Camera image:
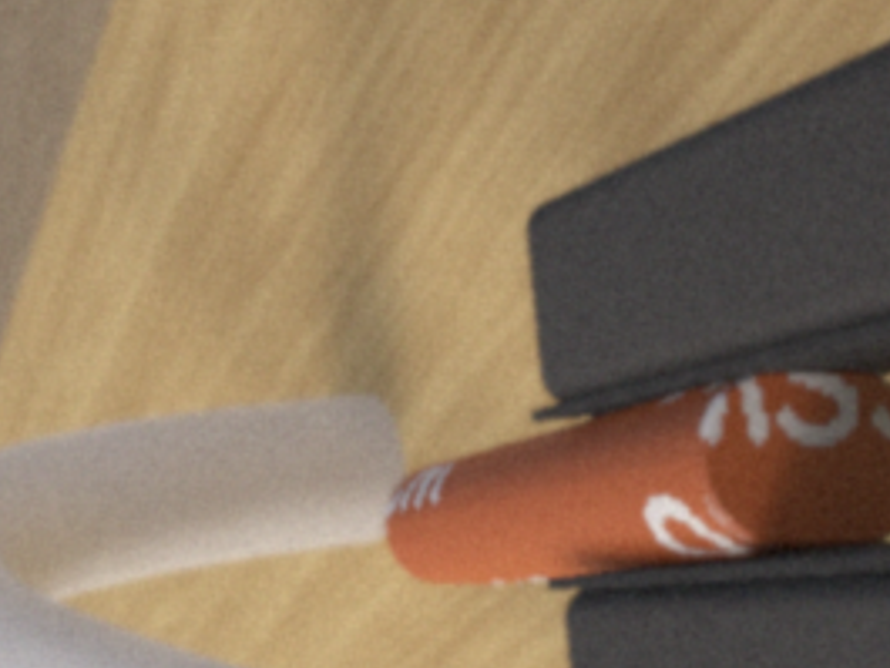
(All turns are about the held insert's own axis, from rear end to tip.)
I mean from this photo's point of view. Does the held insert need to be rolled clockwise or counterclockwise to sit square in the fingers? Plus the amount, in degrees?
5 degrees counterclockwise
